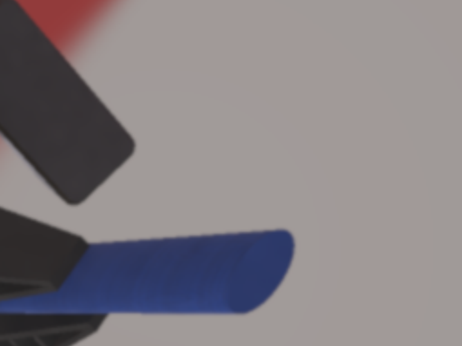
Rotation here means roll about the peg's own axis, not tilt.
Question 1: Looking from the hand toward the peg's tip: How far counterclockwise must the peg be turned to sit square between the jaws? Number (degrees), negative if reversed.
-9
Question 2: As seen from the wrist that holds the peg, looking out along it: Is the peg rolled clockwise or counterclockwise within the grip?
Counterclockwise
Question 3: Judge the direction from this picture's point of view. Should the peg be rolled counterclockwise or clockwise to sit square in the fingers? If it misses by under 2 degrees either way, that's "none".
Counterclockwise
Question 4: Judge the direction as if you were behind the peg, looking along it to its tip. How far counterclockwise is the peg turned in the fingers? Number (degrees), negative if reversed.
9
